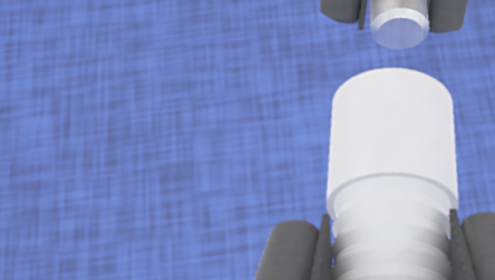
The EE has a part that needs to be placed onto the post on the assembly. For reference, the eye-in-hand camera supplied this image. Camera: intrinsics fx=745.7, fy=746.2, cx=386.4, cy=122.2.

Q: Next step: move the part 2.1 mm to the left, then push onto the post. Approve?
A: Not yet. That move goes the wrong way. Swing the part's rear end 2° to the right, pivoting on its leading end. Shift the part 2.1 mm to the right. Then push it straight on.

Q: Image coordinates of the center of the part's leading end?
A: (392, 106)

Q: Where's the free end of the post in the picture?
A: (400, 33)

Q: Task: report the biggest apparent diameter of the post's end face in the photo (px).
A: 46 px

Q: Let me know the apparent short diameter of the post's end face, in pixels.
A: 32 px

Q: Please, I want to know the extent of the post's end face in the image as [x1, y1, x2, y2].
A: [377, 17, 422, 49]

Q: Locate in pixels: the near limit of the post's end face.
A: (399, 17)

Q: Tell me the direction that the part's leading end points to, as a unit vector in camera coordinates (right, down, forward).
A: [0.01, -0.80, 0.59]

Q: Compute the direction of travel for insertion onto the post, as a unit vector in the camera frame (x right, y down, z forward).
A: [-0.04, -0.80, 0.60]

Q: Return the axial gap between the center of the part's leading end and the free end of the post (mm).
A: 16.7 mm

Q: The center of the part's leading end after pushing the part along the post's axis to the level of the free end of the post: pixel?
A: (388, 35)

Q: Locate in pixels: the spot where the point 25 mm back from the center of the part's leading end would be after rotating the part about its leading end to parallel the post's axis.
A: (399, 235)
